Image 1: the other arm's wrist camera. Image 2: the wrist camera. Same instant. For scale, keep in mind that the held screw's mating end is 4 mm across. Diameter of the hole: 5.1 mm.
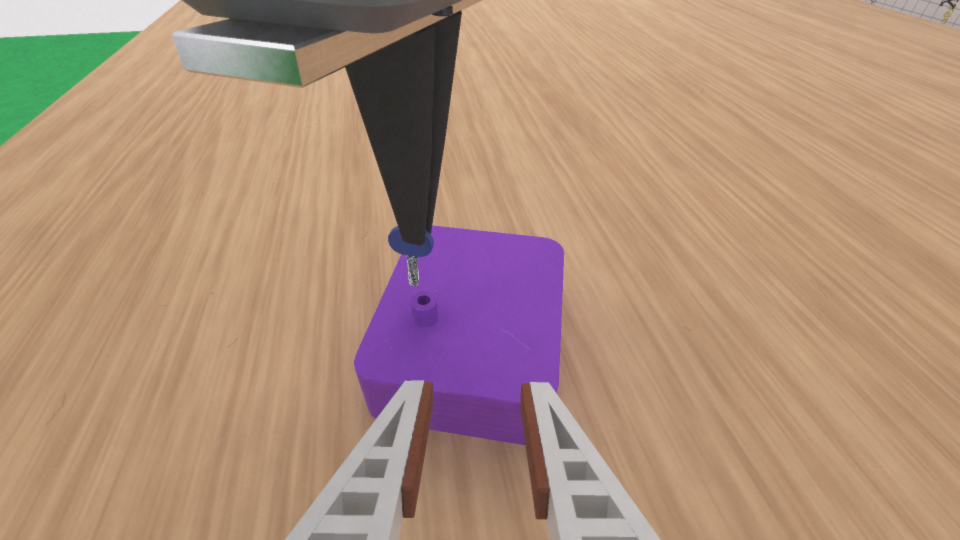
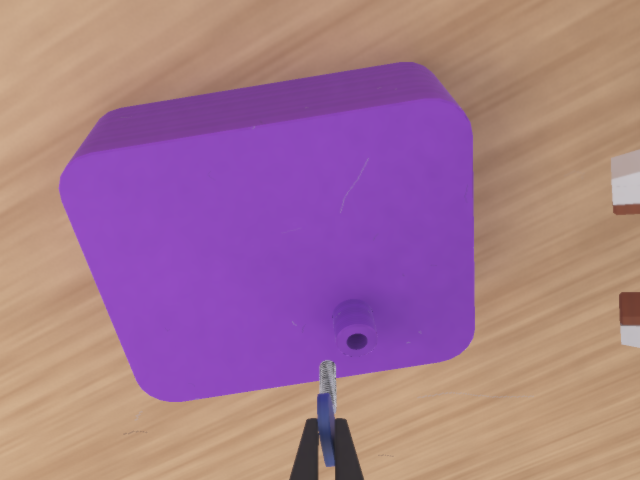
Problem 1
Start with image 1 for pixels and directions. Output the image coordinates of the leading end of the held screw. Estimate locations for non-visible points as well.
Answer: (414, 283)

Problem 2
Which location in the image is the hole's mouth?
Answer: (423, 300)

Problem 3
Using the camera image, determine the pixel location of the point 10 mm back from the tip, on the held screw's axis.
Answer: (412, 263)

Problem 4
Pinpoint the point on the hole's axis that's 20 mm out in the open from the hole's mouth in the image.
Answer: (418, 260)

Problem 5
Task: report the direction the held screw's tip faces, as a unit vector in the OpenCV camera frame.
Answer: [-0.03, 0.77, 0.63]

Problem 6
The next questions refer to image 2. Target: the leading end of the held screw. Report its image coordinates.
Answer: (327, 365)

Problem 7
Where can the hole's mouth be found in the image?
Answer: (357, 341)

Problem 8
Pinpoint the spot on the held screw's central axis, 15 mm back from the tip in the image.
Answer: (328, 412)

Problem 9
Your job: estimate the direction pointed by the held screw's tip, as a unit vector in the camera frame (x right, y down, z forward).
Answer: [0.01, -0.52, 0.86]

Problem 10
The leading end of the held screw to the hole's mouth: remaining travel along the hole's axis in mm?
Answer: 0.3 mm

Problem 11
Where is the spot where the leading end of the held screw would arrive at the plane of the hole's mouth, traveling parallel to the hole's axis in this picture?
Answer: (327, 364)

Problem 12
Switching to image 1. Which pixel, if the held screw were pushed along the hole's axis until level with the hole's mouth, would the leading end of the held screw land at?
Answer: (414, 283)

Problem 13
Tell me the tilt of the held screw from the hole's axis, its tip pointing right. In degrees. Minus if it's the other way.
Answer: -2.3

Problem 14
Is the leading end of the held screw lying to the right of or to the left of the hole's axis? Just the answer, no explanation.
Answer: left

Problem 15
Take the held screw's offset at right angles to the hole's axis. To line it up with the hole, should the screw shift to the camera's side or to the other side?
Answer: the camera's side

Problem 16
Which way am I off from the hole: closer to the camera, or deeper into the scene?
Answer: Deeper into the scene.

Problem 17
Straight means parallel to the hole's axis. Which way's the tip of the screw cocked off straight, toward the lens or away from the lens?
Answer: Toward

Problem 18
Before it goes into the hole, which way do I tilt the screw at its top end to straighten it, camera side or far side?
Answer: Camera side
